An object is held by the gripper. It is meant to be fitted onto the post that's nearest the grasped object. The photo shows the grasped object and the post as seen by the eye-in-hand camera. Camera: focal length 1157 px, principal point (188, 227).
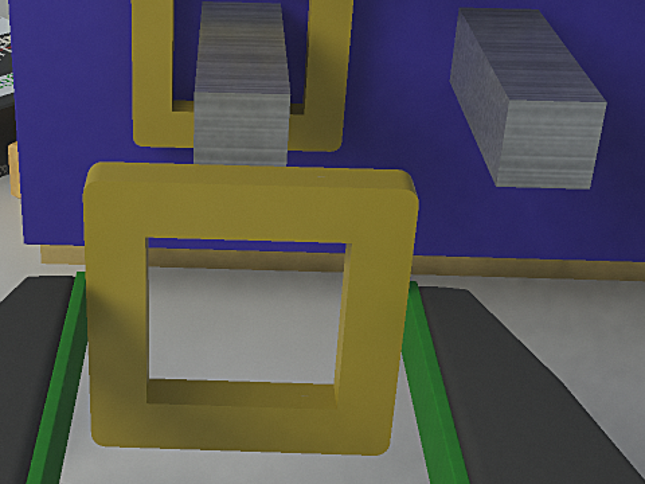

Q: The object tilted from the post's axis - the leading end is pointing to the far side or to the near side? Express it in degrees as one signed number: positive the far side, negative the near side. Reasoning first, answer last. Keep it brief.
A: Leading end at (244, 303)
10 mm back along its center line: (245, 350)
If it were straight, that would be at (245, 350)
The difference has a component of 0.0 px to the near side
At about 7.36 px/mm, that's 0.0 / 7.36 = 0.0 mm
Its tail end leans asin(0.0 / 10) = 0° that way
So: 0
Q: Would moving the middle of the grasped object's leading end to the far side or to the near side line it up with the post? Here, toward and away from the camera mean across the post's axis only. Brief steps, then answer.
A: Leading end at (244, 303), post at (240, 137)
Gap along the axis ≈ 32.5 mm
Pushed straight on, it lands at (243, 183)
Its miss has a component of 46.2 px to the far side
Scale that way ≈ 6.32 px/mm
Offset = 46.2 / 6.32 = 7.3 mm
So: Near side
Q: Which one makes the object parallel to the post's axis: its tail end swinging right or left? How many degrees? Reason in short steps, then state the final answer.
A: Leading end at (244, 303)
10 mm back along its center line: (245, 350)
If it were straight, that would be at (245, 350)
The difference has a component of 0.0 px right
At about 8.88 px/mm, that's 0.0 / 8.88 = 0.0 mm
Its tail end leans asin(0.0 / 10) = 0° that way
So: 0°
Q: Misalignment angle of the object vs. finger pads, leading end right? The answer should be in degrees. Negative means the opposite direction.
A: 0
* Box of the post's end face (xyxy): [193, 92, 290, 180]
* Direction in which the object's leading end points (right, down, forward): [0.04, -0.48, 0.88]
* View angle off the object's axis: 32°
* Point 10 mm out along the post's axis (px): (241, 167)
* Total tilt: 0°
